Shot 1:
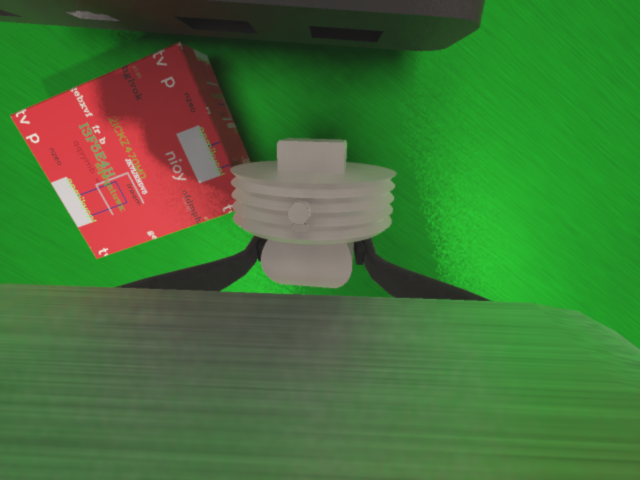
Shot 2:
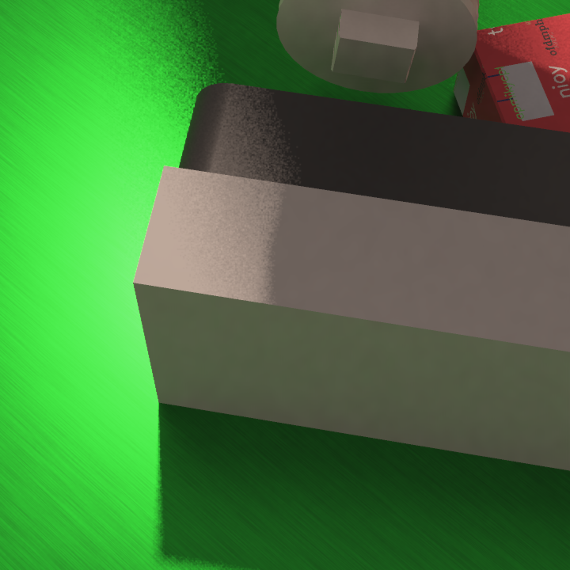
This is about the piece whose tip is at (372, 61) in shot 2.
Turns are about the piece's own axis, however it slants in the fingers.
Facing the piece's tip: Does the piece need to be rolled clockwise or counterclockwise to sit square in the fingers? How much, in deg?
Counterclockwise, 5 degrees
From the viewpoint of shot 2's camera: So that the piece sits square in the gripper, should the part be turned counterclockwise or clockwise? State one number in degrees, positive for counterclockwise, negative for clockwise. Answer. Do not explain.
+5
